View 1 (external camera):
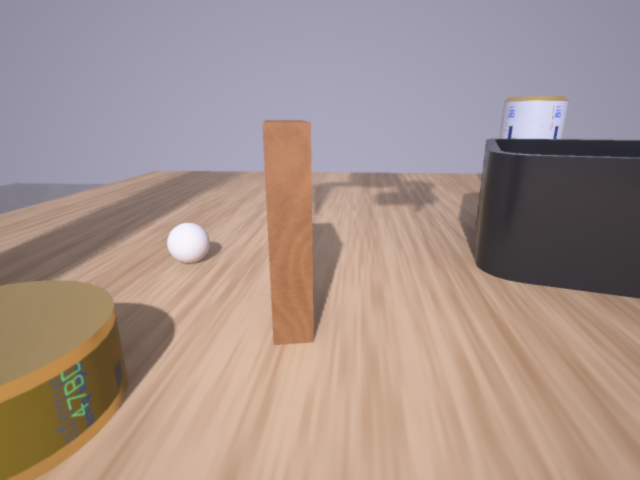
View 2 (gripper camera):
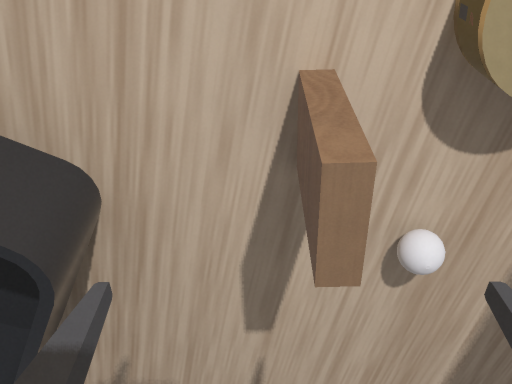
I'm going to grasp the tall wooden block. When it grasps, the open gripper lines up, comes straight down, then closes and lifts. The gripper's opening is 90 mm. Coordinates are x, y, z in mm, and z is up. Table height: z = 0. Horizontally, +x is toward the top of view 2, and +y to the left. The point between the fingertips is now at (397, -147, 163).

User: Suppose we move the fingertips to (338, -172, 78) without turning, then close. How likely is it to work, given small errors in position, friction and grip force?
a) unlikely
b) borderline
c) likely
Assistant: c

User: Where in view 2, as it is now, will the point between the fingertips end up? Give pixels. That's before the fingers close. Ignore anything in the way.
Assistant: (331, 246)
